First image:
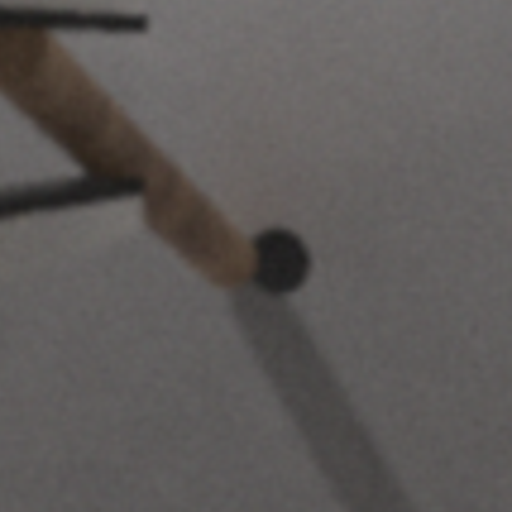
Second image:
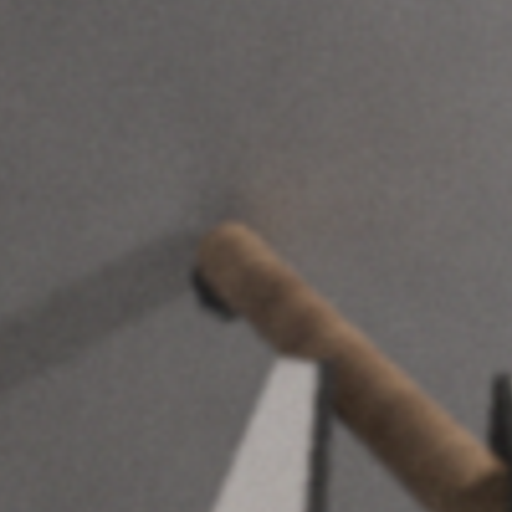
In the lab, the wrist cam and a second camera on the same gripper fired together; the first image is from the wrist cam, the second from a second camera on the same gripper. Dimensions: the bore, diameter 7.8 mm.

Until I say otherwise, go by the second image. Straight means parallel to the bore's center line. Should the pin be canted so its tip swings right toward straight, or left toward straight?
Right
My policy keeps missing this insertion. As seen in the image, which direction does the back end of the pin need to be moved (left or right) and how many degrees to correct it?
Left, 23 degrees
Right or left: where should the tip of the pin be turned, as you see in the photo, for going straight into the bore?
right
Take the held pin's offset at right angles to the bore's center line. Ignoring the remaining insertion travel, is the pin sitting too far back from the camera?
No.
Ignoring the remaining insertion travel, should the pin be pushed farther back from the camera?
Yes.
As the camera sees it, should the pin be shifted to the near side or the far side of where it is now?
the far side
